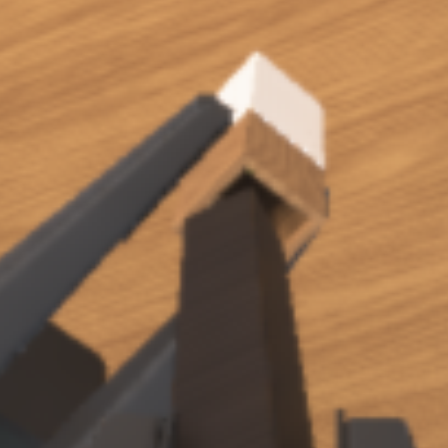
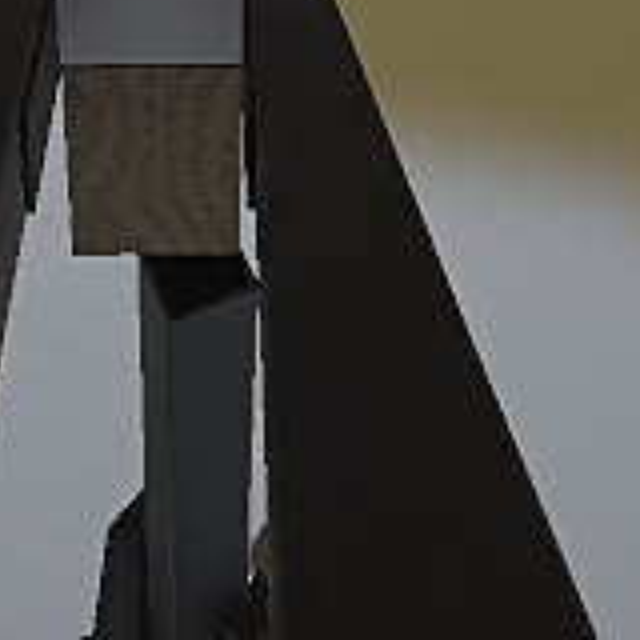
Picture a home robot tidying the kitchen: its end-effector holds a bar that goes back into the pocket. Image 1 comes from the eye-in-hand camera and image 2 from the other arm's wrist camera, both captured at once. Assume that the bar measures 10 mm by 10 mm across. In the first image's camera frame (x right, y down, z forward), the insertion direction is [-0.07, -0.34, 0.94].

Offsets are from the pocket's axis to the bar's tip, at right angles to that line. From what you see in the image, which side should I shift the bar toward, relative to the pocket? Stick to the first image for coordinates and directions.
The right

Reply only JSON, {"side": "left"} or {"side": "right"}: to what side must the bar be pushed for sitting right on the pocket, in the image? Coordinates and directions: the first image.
{"side": "right"}

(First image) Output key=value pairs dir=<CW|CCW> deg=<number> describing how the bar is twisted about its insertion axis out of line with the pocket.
dir=CW deg=23

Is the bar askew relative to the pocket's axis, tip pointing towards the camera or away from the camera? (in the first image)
Away

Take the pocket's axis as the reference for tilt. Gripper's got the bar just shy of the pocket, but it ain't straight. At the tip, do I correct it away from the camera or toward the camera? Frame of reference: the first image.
Toward

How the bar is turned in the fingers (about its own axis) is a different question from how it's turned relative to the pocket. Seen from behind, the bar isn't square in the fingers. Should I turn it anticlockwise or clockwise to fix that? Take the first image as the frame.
clockwise

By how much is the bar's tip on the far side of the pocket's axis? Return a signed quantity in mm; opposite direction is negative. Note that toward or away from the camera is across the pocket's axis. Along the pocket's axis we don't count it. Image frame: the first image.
-3

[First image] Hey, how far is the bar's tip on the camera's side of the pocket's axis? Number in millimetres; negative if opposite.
3

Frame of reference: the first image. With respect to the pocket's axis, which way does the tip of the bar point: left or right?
Left
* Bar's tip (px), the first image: (234, 235)
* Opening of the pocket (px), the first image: (249, 224)
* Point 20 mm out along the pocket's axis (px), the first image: (243, 286)
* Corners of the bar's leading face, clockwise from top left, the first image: (181, 219), (251, 186), (286, 250), (217, 283)
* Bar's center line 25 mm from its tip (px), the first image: (237, 311)
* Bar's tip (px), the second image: (196, 264)
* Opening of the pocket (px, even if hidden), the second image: (160, 189)
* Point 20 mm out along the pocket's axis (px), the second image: (164, 337)
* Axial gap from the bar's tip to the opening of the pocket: 12 mm
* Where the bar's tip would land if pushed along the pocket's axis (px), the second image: (195, 175)
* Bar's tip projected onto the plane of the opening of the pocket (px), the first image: (238, 201)
